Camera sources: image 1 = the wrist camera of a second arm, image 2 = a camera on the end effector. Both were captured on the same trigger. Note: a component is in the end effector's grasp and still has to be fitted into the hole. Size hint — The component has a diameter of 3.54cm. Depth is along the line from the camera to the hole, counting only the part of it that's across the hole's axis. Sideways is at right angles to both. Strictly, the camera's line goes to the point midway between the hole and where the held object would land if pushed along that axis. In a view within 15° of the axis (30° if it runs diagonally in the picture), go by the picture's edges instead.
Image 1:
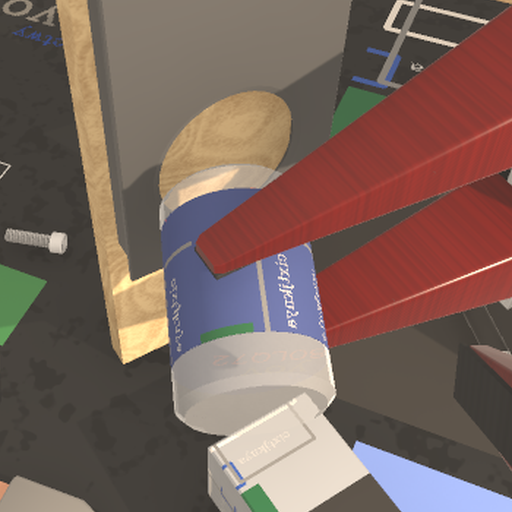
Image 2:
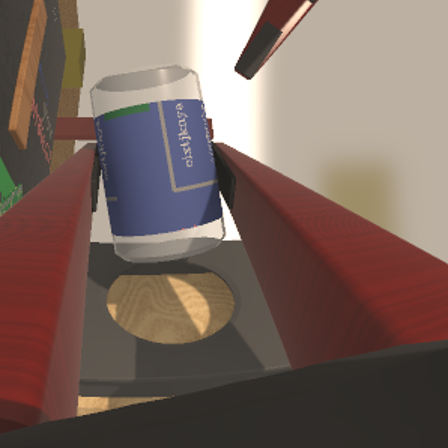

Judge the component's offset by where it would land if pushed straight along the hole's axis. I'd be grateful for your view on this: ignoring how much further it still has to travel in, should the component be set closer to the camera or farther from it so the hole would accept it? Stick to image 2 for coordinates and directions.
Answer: closer
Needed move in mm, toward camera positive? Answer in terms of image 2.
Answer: 8 mm
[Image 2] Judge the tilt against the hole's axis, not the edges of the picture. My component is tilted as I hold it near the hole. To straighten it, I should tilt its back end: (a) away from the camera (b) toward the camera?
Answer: b
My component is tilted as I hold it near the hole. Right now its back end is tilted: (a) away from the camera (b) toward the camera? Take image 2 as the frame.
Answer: a
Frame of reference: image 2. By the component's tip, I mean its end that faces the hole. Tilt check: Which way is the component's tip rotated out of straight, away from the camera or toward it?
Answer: The tip is rotated 23.4° toward the camera.
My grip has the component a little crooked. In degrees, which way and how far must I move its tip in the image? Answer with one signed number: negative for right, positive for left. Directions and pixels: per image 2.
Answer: 12.4°
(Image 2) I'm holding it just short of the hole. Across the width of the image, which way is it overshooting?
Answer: To the left.
